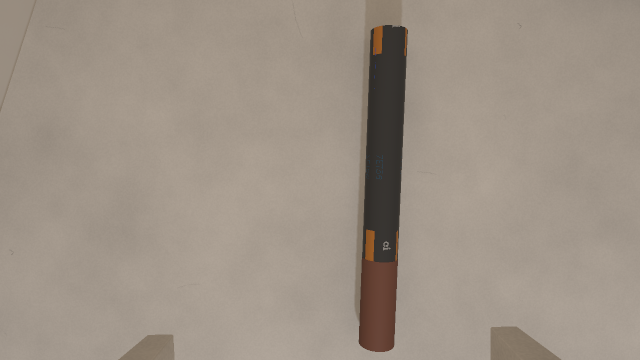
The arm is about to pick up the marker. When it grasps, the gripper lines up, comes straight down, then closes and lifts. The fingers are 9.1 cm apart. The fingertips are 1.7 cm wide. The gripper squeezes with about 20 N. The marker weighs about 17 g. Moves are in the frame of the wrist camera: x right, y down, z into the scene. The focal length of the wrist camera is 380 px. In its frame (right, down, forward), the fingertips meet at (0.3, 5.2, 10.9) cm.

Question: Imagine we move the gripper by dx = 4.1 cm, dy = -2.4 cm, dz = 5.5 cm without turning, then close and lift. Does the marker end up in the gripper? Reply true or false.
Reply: false
